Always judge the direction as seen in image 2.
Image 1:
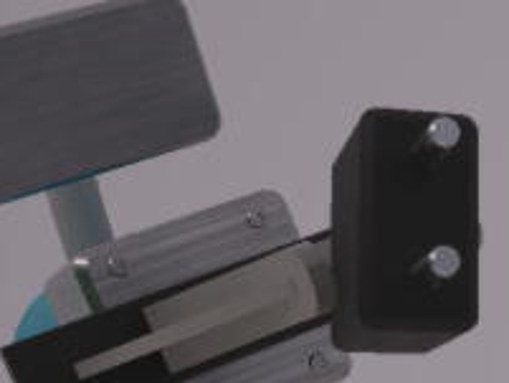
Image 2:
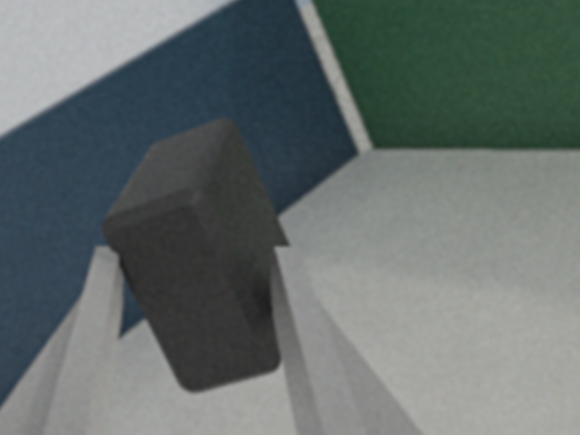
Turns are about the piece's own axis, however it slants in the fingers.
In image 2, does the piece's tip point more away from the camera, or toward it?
away
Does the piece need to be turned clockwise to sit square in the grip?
yes
